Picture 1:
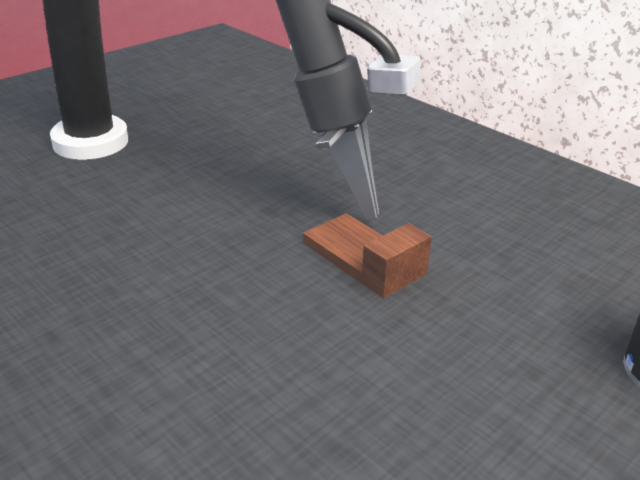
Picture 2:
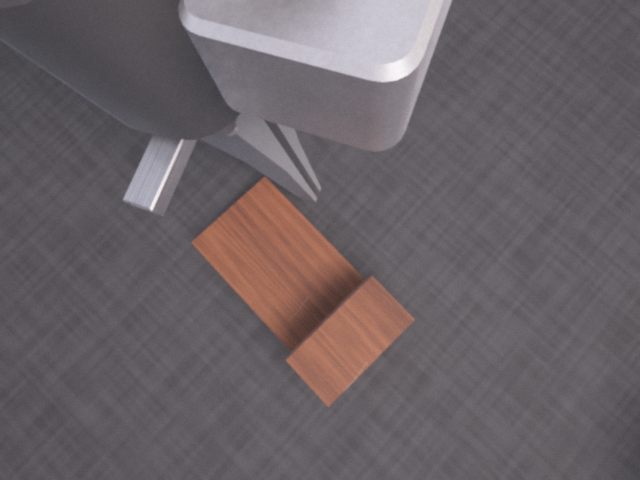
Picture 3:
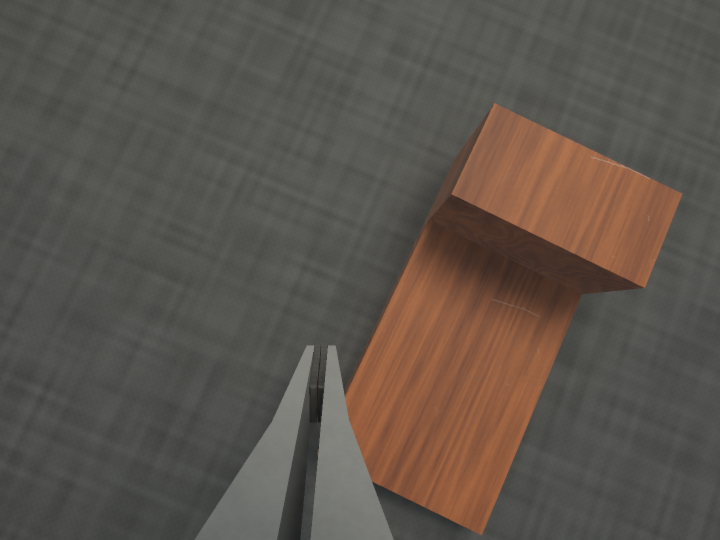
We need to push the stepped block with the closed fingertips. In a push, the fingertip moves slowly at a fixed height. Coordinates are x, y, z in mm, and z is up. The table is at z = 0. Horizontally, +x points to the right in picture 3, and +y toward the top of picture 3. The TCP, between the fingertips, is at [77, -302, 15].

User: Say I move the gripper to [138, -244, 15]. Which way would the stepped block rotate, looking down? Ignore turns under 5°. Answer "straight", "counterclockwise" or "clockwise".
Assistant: clockwise

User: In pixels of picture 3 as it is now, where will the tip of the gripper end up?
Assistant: [503, 185]

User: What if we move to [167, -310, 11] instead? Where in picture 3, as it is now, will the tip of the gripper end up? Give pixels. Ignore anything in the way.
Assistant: [592, 383]

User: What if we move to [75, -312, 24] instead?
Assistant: [313, 397]

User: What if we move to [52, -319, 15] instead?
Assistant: [242, 414]

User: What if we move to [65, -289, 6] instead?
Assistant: [290, 319]

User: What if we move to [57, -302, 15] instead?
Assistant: [261, 359]

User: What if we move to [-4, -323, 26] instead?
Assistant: [28, 440]
